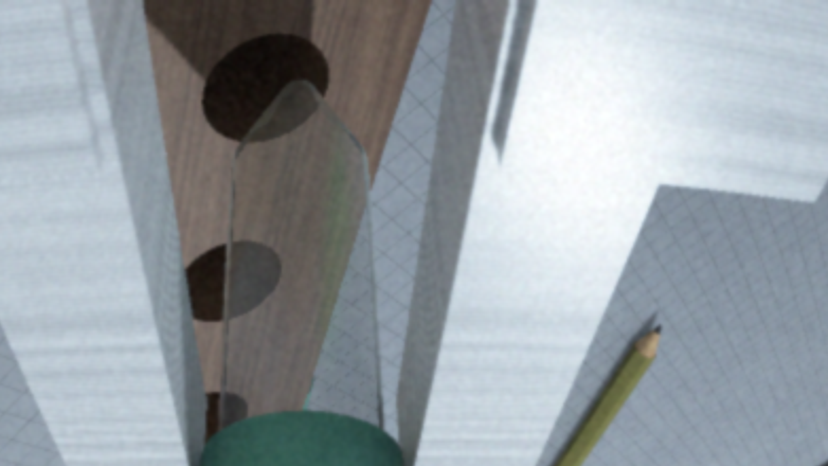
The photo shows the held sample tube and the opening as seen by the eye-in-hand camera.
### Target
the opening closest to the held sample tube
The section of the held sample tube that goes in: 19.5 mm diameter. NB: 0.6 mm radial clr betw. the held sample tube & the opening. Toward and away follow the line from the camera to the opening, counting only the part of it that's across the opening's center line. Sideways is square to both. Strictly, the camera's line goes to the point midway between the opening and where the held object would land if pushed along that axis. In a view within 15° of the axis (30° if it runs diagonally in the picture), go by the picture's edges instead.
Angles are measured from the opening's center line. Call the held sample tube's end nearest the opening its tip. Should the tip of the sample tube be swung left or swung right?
It should be swung left.
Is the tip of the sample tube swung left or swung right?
It's swung right.
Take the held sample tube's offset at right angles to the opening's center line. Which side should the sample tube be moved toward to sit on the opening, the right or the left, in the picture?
left
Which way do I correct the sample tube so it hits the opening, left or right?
left
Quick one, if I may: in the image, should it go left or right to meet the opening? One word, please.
left
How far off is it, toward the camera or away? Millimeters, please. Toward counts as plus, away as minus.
-3 mm
